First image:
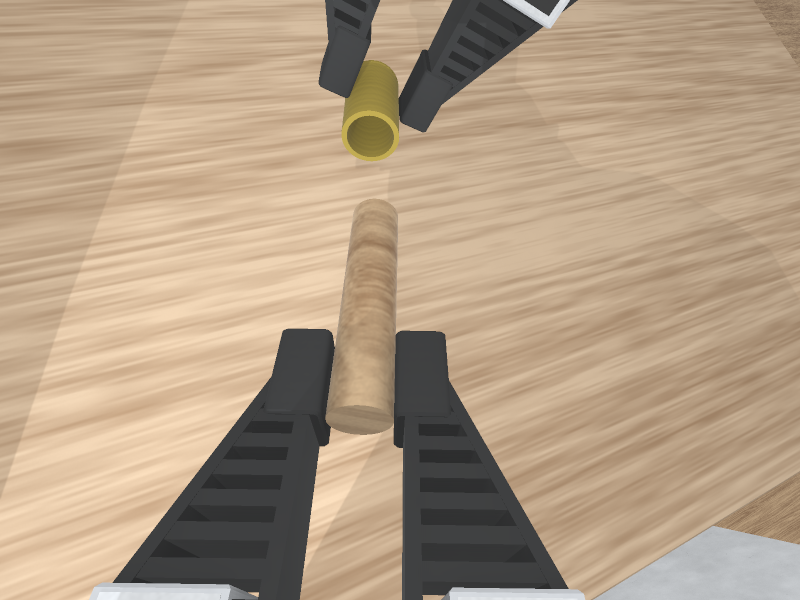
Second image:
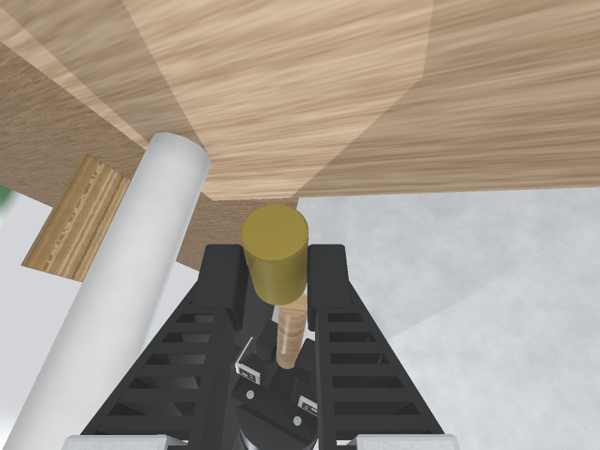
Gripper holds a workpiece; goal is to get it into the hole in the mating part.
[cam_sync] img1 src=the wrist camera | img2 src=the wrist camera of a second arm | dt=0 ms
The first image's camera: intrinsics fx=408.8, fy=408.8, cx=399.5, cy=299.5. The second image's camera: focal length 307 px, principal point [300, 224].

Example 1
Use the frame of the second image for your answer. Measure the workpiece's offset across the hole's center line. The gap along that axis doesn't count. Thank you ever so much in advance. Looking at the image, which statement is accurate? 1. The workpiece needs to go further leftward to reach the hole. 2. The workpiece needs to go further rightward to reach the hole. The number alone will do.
1

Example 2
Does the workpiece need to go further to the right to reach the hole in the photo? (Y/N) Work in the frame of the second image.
N

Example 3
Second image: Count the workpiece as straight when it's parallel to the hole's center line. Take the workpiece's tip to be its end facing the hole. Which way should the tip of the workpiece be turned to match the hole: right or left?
Left

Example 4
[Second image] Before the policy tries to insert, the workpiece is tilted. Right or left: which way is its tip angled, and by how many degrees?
Right, 5.2 degrees

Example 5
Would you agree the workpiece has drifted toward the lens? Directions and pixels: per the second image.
No

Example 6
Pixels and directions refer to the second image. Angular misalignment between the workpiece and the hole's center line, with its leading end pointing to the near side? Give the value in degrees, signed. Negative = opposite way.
-6.2

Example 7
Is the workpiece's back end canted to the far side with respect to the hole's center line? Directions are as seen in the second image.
no
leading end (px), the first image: [375, 217]
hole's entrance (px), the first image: [370, 137]
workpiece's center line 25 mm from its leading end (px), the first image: [370, 282]
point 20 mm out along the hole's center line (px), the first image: [368, 181]
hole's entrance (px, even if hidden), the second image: [280, 279]
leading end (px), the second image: [294, 302]
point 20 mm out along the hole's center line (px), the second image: [283, 303]
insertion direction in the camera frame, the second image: [0.00, -0.60, -0.80]
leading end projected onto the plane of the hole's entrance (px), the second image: [292, 269]
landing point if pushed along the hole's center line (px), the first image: [377, 152]
